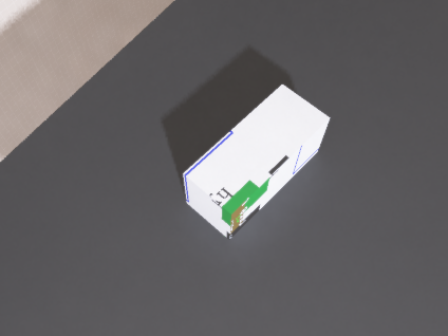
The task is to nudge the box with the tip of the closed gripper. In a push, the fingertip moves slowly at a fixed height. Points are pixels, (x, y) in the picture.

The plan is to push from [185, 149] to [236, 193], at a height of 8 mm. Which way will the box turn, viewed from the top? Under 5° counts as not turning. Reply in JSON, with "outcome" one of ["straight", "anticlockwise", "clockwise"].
{"outcome": "anticlockwise"}
